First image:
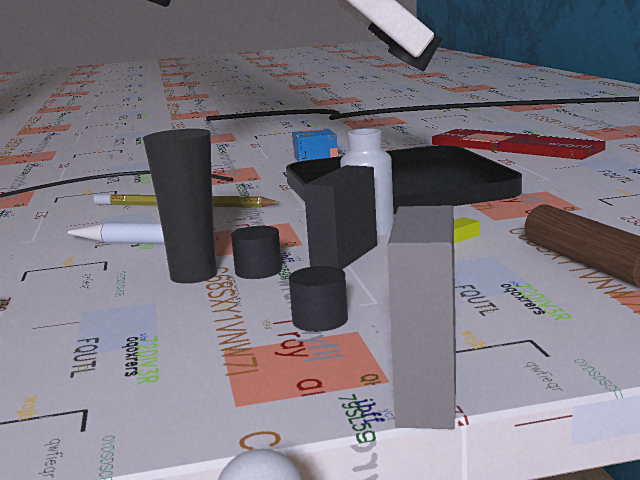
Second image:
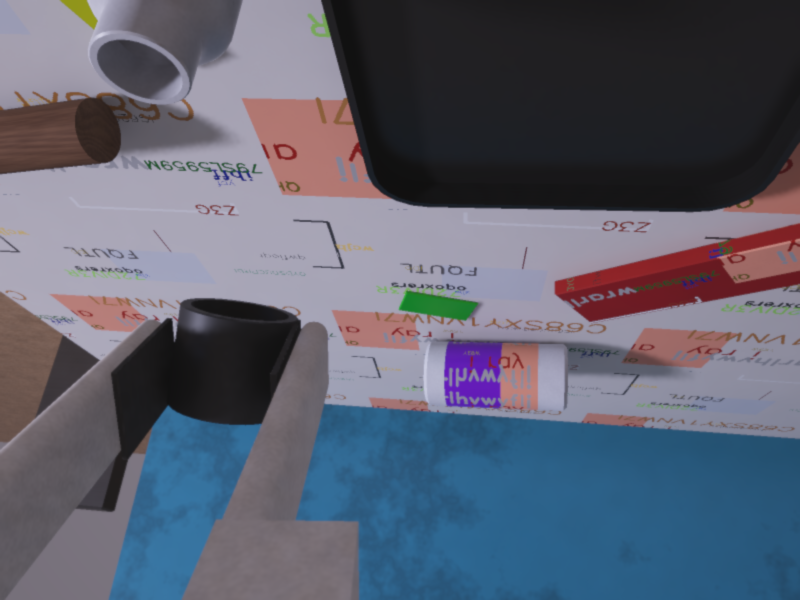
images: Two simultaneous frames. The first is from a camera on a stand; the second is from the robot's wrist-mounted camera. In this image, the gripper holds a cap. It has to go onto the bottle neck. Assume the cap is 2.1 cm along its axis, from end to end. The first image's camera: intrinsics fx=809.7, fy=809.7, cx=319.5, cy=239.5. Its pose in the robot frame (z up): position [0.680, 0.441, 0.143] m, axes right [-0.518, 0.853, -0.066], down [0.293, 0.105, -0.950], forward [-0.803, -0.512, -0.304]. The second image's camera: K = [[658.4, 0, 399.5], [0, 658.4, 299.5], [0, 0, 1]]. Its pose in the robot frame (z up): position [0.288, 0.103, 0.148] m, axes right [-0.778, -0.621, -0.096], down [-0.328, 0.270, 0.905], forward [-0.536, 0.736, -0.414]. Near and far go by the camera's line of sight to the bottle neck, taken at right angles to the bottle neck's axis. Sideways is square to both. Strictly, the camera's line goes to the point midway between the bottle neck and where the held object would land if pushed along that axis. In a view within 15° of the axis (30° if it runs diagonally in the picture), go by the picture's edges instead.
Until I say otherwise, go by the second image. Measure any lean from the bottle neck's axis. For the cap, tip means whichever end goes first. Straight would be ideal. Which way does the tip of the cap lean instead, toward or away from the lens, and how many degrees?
Toward the lens, 31°
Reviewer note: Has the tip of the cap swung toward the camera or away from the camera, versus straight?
The tip has swung 31° toward the camera.
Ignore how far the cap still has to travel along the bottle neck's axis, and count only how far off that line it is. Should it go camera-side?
Yes.
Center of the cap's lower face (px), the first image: (405, 61)
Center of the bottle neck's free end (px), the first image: (364, 131)
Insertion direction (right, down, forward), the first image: [0.07, 0.95, 0.30]
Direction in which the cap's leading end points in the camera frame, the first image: [-0.46, 0.83, 0.30]
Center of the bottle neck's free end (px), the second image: (140, 71)
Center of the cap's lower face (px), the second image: (240, 309)
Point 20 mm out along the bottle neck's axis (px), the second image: (112, 154)
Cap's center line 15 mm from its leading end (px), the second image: (230, 377)
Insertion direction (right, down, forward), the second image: [0.10, -0.91, 0.41]
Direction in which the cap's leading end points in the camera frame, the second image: [0.18, -0.98, -0.12]
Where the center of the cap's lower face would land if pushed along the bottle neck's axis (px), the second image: (270, 171)
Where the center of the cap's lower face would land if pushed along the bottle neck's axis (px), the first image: (407, 121)
